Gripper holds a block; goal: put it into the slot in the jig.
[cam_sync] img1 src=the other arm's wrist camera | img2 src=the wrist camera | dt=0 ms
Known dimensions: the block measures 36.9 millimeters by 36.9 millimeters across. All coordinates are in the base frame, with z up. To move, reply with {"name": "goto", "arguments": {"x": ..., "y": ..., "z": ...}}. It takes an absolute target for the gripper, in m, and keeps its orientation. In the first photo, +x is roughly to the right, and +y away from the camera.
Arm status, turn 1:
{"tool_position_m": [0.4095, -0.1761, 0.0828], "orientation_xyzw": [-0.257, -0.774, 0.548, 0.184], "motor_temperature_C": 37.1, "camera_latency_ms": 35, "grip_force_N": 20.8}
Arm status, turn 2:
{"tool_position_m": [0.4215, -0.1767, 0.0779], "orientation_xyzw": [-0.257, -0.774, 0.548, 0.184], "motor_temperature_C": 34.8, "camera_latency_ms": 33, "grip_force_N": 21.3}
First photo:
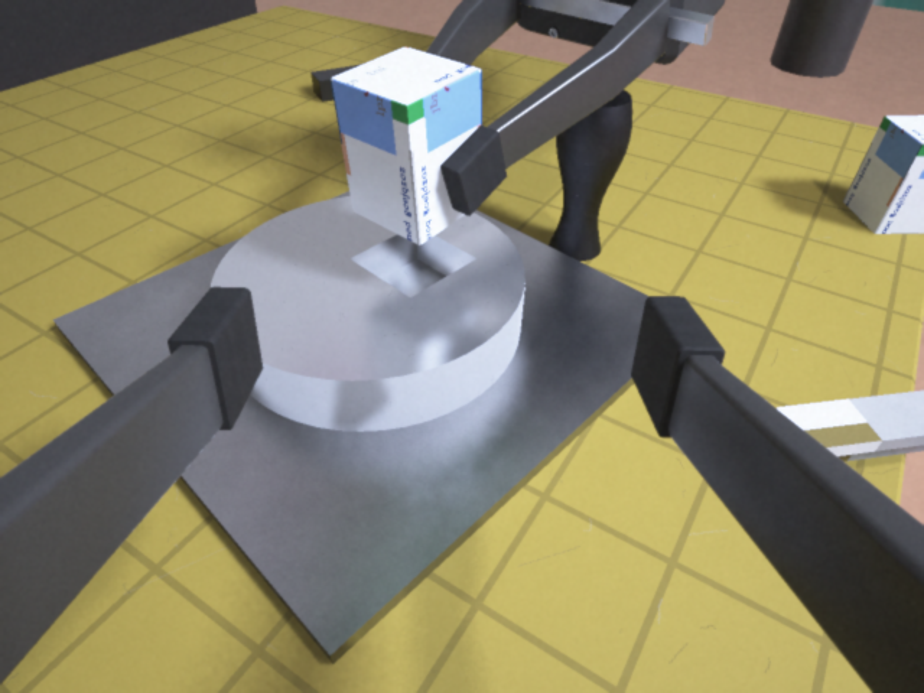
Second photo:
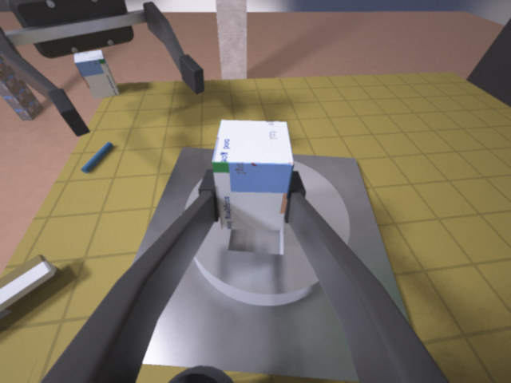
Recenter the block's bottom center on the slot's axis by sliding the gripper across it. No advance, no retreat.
{"name": "goto", "arguments": {"x": 0.4181, "y": -0.1735, "z": 0.0779}}
